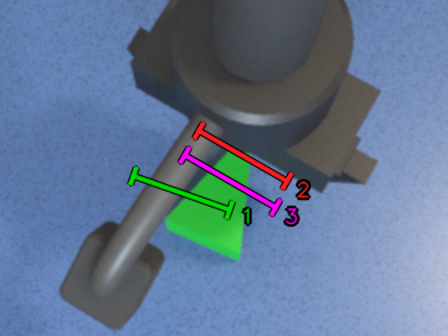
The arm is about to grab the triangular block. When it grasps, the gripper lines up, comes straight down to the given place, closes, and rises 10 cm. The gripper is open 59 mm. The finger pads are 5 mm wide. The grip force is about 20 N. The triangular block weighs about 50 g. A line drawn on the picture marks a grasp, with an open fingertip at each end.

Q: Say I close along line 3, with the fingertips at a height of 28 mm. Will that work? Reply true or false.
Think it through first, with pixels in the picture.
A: Open fingertips: (184, 155) and (275, 207)
Way in: clear.
The fingers overlap it by 7 mm from their tips.
Width at the pads: 23 mm
Once gripped, the pads press on it about 20° from head-on.
Weight: about 50 g
Center of mass: (219, 204), 13 mm horizontally from the middle of where it's gripped
The pads can hold that.
Answer: true
